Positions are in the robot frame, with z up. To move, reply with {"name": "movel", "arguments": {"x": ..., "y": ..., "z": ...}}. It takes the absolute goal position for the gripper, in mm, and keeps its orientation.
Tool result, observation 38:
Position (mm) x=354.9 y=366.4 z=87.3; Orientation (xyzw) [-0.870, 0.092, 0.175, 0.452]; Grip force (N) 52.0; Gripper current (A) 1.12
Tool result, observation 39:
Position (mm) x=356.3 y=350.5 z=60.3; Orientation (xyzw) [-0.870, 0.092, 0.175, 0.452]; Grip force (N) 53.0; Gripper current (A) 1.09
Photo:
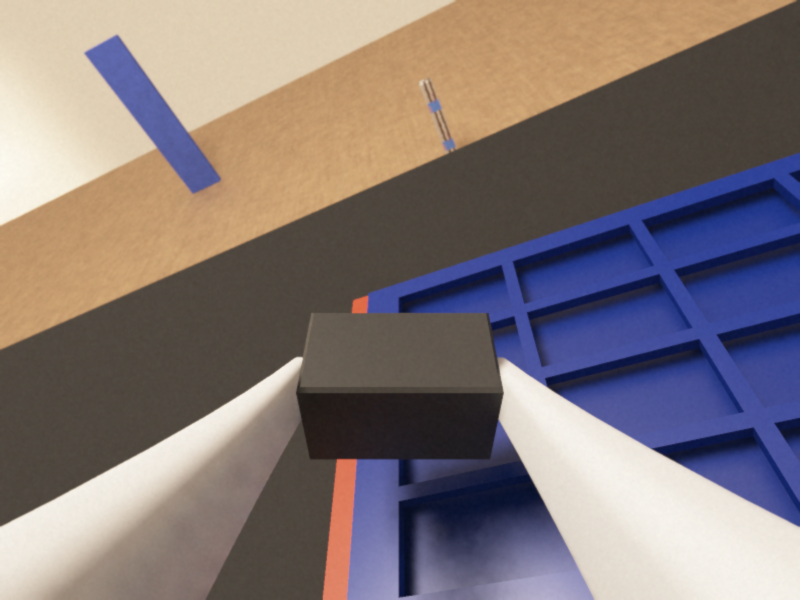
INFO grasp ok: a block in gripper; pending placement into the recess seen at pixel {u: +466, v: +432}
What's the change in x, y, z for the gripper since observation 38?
x=1.4 y=-15.9 z=-27.0

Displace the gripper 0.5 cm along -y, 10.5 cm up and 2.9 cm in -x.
{"name": "movel", "arguments": {"x": 327.3, "y": 345.5, "z": 165.3}}
